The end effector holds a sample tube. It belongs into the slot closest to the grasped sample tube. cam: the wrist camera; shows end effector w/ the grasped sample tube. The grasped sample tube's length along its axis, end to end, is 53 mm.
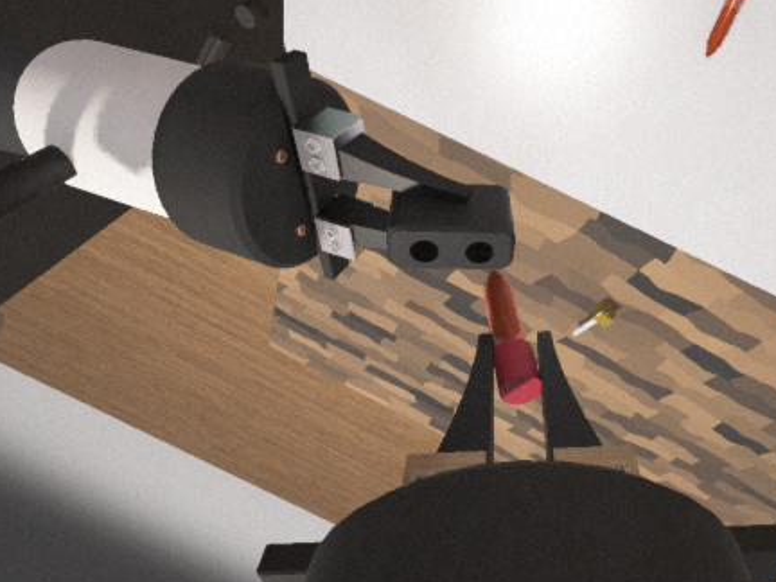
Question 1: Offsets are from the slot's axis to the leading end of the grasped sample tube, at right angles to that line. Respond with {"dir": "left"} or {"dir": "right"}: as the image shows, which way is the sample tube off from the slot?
{"dir": "right"}
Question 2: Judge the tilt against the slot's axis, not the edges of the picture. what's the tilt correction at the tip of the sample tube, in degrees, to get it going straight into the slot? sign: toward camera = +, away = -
+5.7°
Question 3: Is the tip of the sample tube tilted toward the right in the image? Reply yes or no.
no
